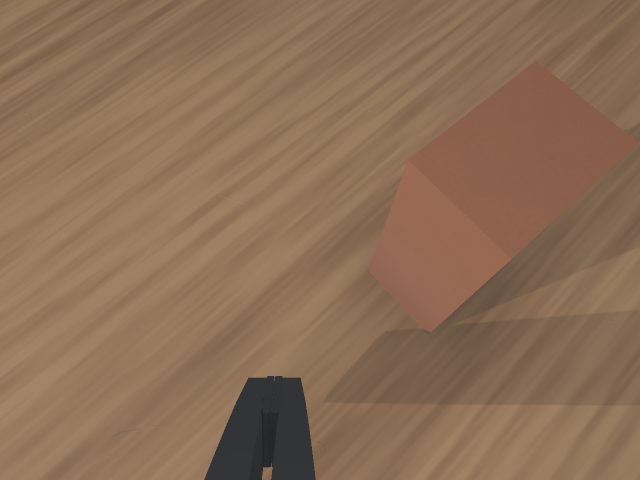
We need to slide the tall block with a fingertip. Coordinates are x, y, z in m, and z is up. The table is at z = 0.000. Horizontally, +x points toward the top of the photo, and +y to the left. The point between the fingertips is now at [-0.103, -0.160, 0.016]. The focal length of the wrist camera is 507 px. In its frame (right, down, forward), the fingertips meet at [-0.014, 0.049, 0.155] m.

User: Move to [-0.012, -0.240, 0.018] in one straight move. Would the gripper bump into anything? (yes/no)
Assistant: yes

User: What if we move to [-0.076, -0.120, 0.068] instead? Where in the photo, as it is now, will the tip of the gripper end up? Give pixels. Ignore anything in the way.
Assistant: [93, 258]

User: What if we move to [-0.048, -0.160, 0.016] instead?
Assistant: [280, 235]
